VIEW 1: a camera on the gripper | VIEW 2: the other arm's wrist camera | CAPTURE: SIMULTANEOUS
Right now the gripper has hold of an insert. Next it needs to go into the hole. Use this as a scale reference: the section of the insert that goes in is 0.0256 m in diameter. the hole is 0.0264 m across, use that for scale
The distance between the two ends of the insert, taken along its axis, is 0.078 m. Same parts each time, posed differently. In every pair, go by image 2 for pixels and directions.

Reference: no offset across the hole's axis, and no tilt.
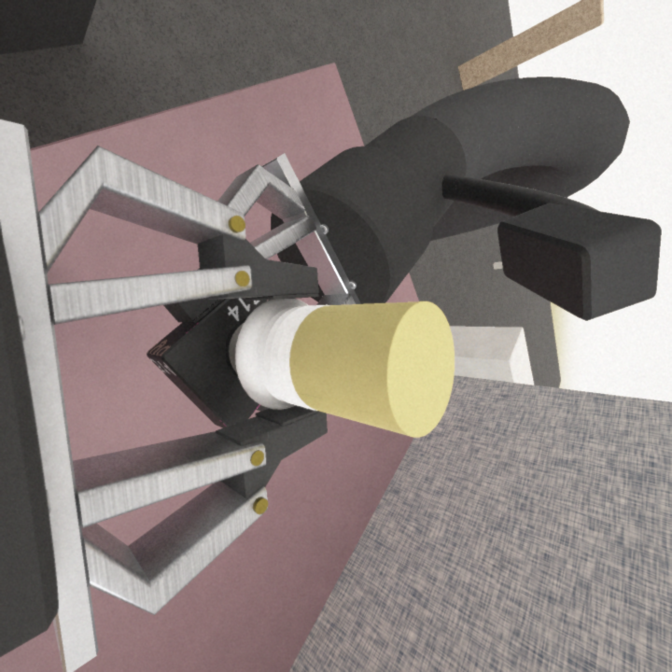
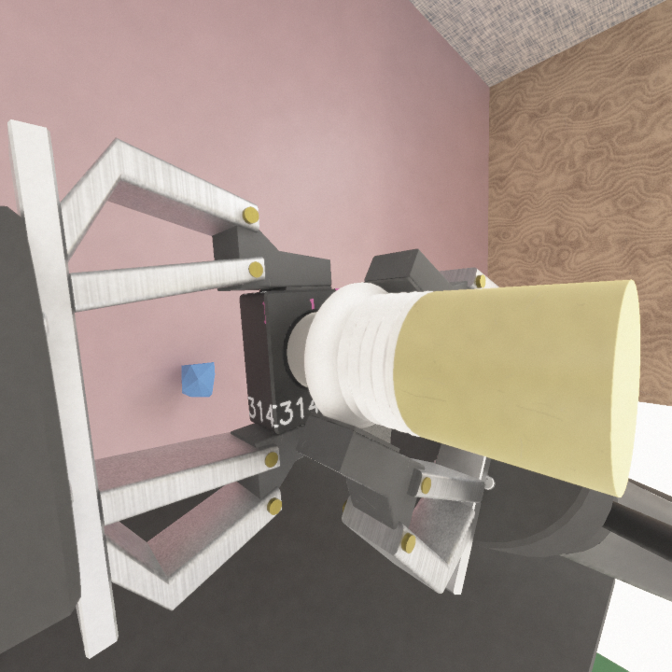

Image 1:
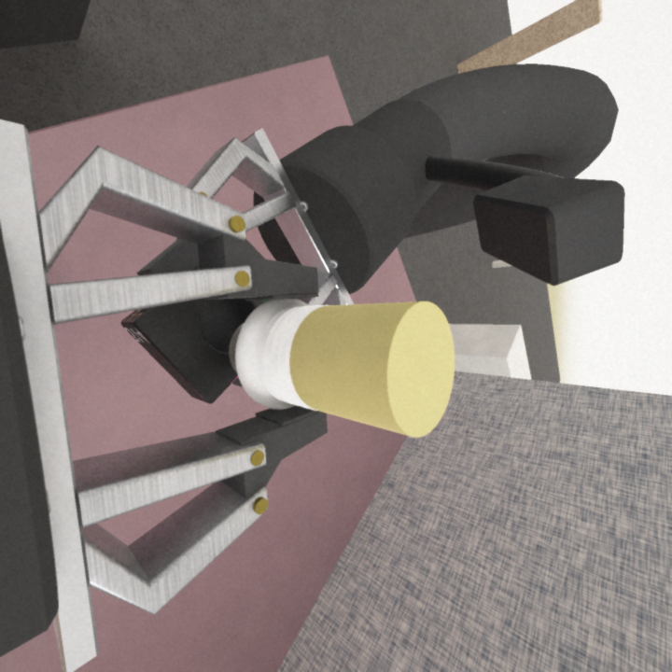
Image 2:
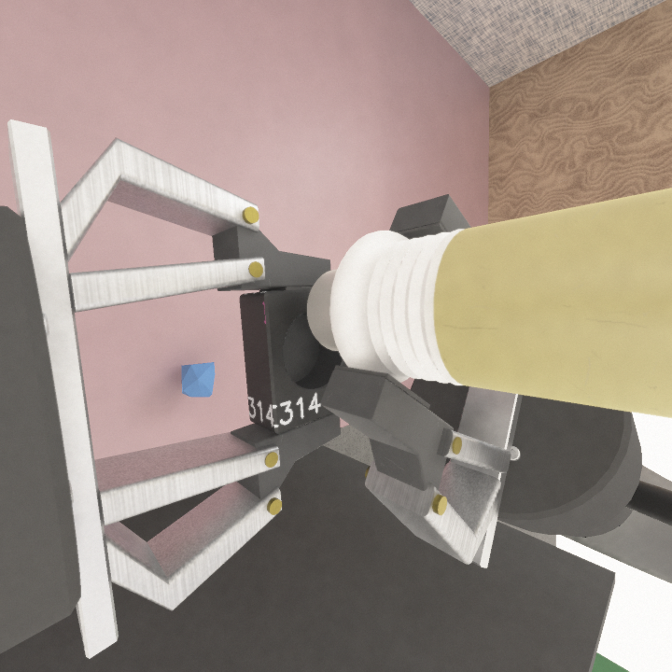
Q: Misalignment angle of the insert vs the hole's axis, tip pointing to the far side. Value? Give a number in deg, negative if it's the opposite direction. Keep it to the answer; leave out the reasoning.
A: 0
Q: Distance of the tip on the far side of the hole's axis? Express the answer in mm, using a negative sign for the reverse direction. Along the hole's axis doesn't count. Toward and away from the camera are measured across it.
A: 0.6
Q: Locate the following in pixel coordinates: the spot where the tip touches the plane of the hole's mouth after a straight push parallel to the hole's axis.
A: (320, 310)

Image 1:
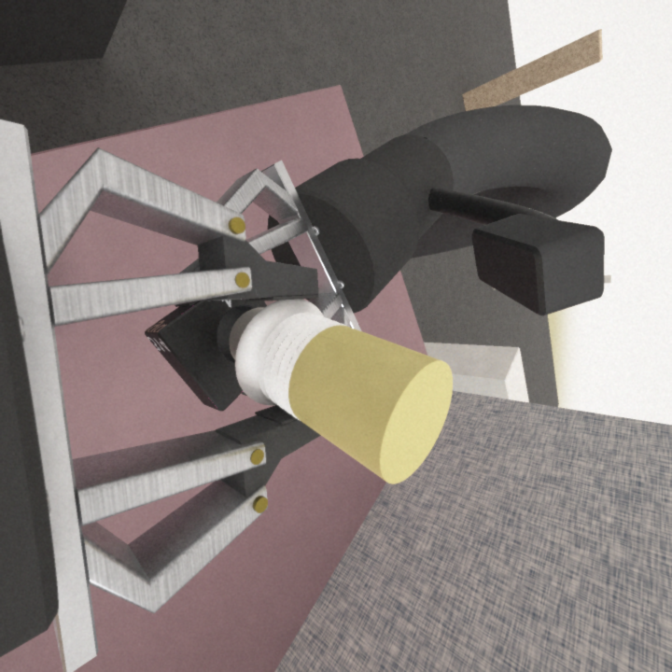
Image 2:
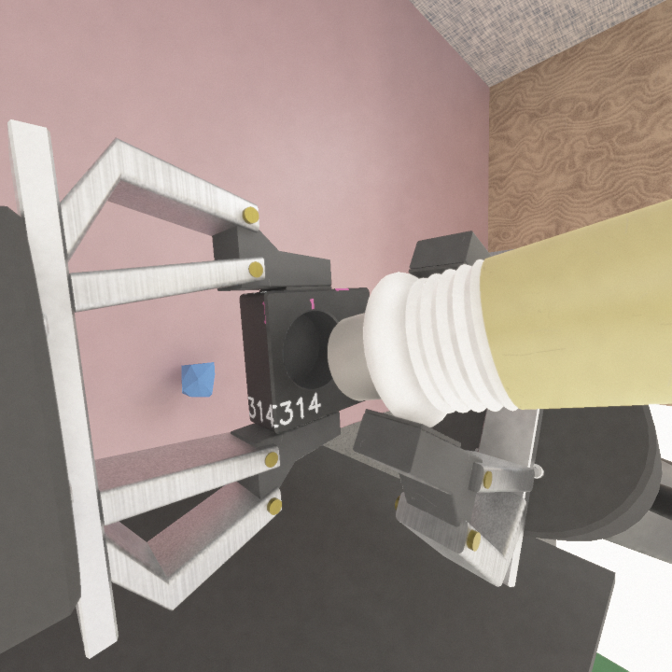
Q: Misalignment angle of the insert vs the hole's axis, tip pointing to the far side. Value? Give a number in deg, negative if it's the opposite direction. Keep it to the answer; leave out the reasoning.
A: -5
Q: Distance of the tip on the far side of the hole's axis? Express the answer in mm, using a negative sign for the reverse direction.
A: 3.3
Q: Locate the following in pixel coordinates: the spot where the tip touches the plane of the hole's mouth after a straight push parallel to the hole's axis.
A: (323, 354)

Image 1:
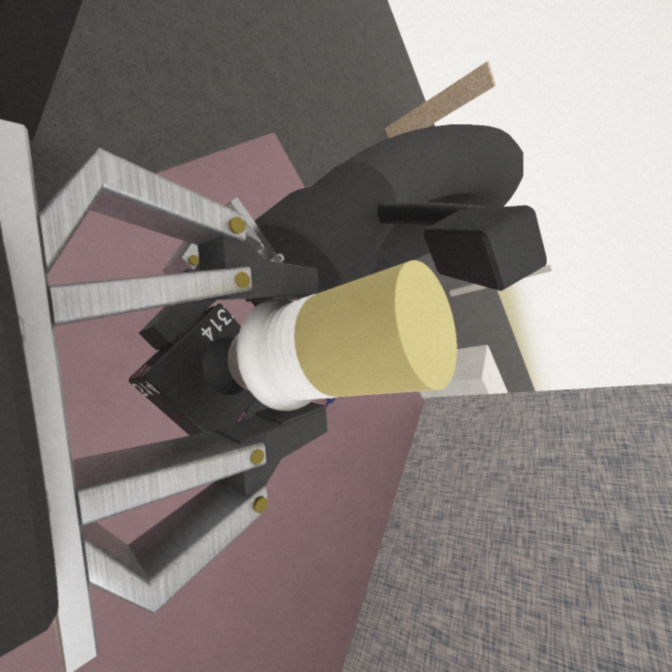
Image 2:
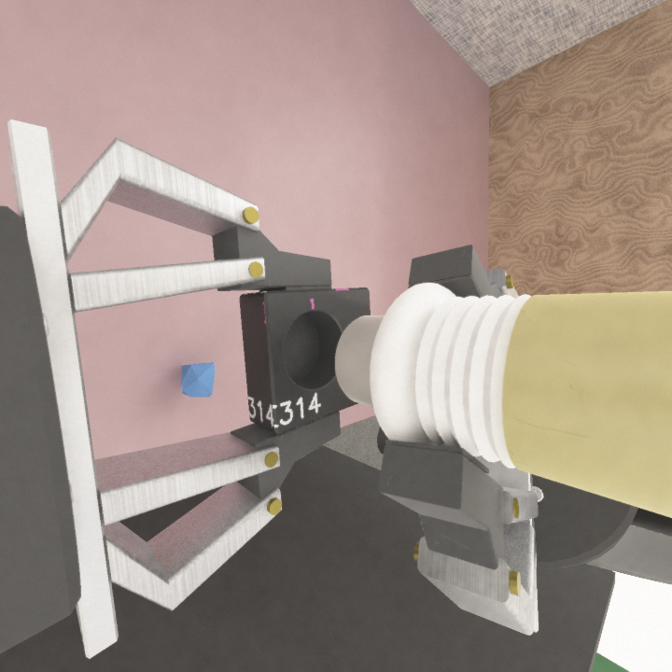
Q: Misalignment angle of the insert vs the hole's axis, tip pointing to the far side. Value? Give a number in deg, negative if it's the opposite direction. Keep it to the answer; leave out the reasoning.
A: -1
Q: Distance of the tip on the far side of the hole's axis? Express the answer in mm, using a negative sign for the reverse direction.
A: 1.8
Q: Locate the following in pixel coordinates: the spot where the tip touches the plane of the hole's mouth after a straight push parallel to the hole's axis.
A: (320, 353)

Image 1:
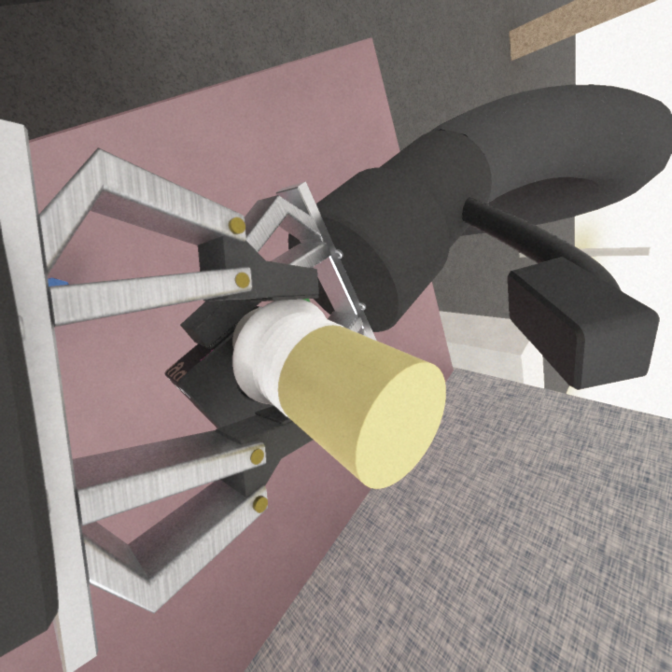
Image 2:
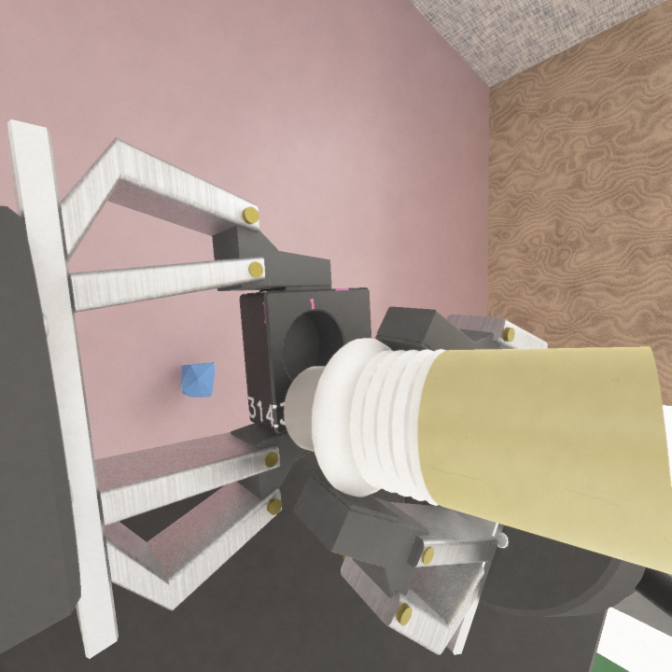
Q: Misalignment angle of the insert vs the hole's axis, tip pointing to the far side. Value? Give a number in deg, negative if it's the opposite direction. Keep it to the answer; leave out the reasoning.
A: -5
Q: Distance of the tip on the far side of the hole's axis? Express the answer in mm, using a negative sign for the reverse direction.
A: -0.3
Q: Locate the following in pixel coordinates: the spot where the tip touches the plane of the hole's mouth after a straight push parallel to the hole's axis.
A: (304, 404)
